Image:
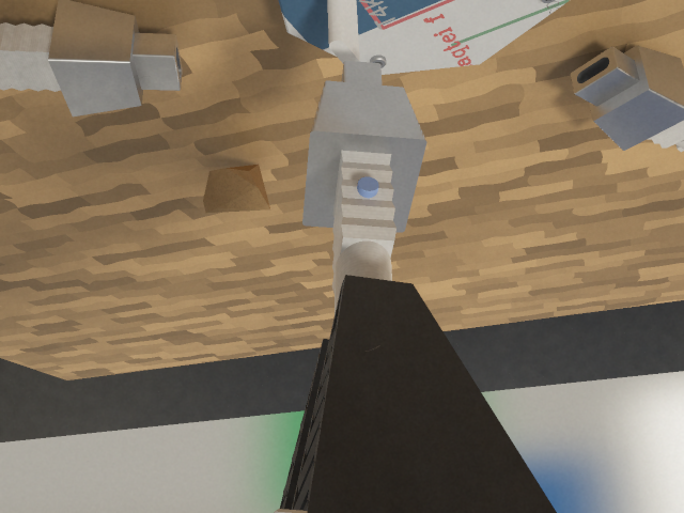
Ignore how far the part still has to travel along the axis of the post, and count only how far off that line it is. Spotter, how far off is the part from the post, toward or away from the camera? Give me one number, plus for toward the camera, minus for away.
+1.1 mm
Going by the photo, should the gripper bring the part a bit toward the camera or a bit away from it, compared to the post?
A bit away from the camera, 1.1 mm.
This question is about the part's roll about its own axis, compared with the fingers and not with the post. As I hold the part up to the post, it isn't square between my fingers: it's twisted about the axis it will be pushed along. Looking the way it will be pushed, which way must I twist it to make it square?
Clockwise
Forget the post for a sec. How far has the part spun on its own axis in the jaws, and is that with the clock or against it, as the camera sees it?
6 degrees against the clock
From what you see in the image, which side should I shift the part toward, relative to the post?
The left
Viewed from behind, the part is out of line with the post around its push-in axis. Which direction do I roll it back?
Counterclockwise
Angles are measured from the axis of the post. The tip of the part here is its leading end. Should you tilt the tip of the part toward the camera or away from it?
toward
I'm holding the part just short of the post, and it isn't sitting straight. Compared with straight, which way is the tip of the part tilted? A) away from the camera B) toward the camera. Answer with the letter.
A
